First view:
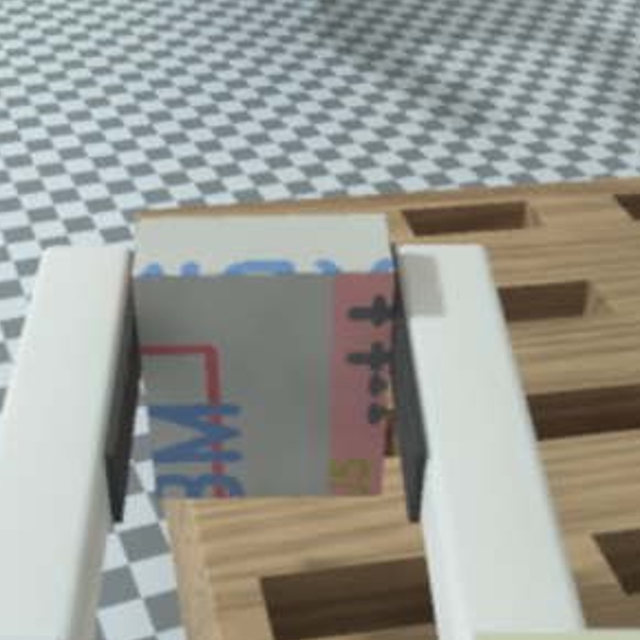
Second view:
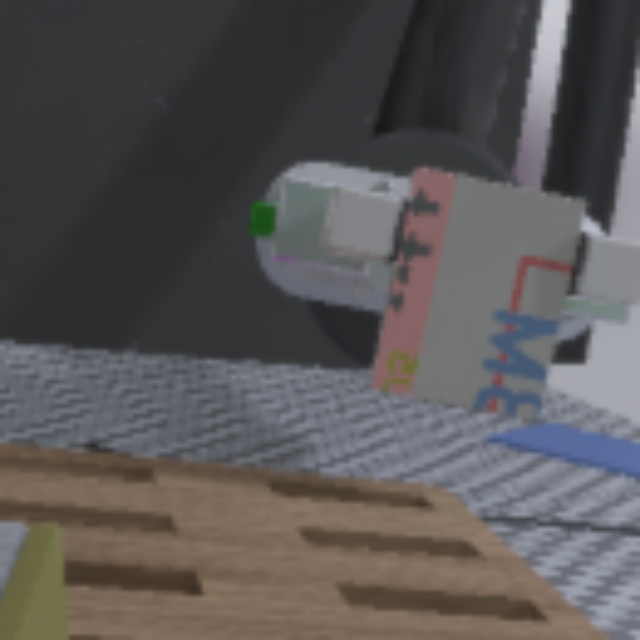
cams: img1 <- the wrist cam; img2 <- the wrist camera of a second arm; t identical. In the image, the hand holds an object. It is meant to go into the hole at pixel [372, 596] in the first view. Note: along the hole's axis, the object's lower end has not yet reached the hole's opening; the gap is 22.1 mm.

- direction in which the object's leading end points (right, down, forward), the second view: [-0.20, 0.96, 0.20]
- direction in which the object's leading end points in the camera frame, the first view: [0.02, 0.82, 0.57]
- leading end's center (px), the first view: [268, 466]
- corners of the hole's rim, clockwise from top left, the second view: [263, 479], [421, 494], [437, 510], [274, 495]
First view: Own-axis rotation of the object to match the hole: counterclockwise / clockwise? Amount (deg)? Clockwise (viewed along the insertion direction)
counterclockwise, 11°
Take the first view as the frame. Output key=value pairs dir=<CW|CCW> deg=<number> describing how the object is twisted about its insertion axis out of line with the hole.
dir=CW deg=11
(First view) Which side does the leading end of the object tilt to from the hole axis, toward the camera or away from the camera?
away
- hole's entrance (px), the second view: [350, 494]
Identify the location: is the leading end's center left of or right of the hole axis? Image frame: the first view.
left
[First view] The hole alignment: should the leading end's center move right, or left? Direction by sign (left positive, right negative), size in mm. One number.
-17.6
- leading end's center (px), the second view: [451, 403]
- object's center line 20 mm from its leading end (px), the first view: [266, 370]
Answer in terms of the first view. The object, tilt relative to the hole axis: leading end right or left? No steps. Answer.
right
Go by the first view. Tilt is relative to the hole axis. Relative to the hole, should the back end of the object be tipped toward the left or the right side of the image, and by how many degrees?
Toward the right side, 3 degrees
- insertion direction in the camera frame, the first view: [-0.04, 0.88, 0.48]
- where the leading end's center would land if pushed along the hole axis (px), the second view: [434, 511]
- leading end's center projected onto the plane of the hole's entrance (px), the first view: [263, 570]
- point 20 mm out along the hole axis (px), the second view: [364, 398]
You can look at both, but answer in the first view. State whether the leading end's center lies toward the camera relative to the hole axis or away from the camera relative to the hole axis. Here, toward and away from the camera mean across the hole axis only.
away
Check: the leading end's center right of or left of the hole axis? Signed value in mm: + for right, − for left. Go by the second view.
17.5
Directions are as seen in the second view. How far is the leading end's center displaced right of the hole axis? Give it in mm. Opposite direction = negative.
17.5
